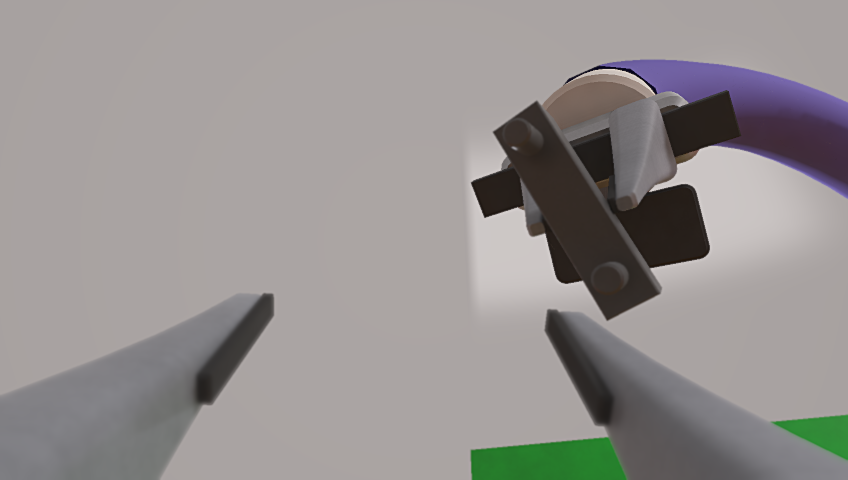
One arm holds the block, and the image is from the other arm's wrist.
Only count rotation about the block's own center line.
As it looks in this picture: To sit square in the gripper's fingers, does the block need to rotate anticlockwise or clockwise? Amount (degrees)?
clockwise, 15°
